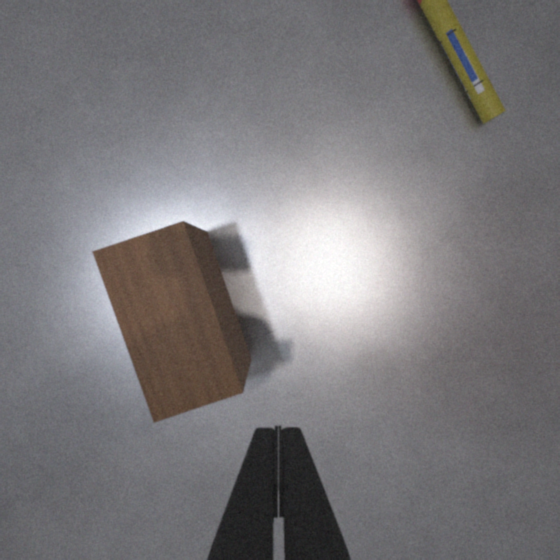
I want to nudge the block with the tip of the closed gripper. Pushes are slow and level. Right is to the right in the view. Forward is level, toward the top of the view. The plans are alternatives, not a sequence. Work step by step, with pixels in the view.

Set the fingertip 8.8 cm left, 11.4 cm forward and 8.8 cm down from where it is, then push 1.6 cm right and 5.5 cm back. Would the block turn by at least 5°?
Center of mass: [184, 314]
Path: [129, 183] to [158, 274]
The line of the push goes through the center of mass.
That leaves almost no lever to turn it.
Answer: No.

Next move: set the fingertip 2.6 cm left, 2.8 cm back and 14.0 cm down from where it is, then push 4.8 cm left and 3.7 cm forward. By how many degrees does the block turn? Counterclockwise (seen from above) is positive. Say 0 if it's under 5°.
Center of mass: [184, 314]
Path: [243, 388] to [179, 339]
Looking along the push, its line passes 2.4 cm left of the center of mass.
Pushing on the left turns it clockwise.
Answer: -25

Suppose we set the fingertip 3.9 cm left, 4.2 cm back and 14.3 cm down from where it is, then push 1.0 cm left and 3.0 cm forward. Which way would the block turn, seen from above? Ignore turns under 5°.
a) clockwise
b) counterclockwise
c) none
Center of mass: [184, 314]
Path: [226, 405] to [213, 366]
The line of the push goes through the center of mass.
That leaves almost no lever to turn it.
Answer: c
